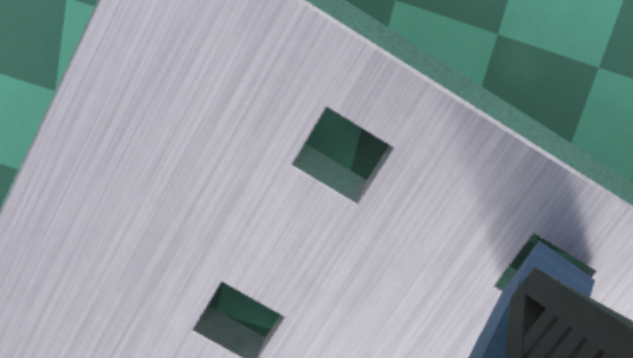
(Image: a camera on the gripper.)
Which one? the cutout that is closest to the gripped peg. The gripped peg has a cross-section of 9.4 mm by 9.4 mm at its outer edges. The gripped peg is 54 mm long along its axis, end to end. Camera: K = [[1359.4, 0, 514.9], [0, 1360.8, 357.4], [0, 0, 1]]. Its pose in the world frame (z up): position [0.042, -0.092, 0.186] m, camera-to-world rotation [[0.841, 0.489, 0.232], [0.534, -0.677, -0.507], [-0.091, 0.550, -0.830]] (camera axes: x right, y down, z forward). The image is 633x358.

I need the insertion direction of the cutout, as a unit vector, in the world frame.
[0.00, 0.00, -1.00]
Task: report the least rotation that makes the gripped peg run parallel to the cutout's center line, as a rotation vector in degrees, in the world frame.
[8, 10, 0]
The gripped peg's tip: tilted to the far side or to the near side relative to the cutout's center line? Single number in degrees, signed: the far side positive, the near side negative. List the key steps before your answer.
Tip at [547, 286]
10 mm back along its center line: [538, 310]
If it were straight, that would be at [542, 325]
The difference has a component of 13.2 px to the near side
At about 6.46 px/mm, that's 13.2 / 6.46 = 2.0 mm
Its back end leans asin(2.0 / 10) = 12° that way, so its tip points to the far side
Answer: +12
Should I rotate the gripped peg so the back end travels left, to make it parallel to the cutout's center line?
no
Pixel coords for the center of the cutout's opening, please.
[544, 278]
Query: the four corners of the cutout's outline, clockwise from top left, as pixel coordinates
[533, 233], [595, 271], [555, 322], [494, 286]
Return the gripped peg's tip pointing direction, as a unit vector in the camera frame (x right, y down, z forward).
[0.15, -0.36, 0.92]
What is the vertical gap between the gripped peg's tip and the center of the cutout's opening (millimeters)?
1.6 mm
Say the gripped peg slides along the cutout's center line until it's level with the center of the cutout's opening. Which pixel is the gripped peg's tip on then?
[548, 281]
